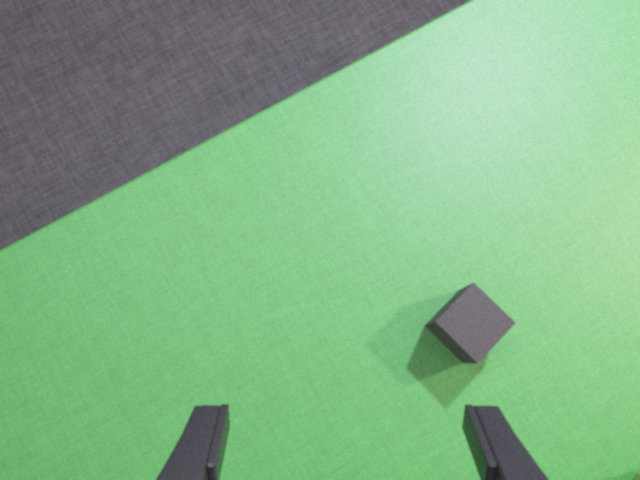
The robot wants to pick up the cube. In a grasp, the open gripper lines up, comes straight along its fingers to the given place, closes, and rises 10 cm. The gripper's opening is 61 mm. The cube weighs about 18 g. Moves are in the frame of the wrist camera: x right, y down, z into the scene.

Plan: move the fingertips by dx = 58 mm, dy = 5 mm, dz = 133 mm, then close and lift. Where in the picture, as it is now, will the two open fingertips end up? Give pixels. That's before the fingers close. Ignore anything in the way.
(389, 341) and (510, 341)

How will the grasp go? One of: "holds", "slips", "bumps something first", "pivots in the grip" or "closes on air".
slips

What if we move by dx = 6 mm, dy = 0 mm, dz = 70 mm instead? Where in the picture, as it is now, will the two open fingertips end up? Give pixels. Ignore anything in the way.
(274, 357) and (430, 357)

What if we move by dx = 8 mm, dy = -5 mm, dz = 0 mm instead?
(260, 395) and (493, 395)

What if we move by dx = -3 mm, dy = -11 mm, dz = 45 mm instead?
(242, 342) and (420, 342)

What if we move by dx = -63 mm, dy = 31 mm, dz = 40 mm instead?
(60, 469) and (243, 469)
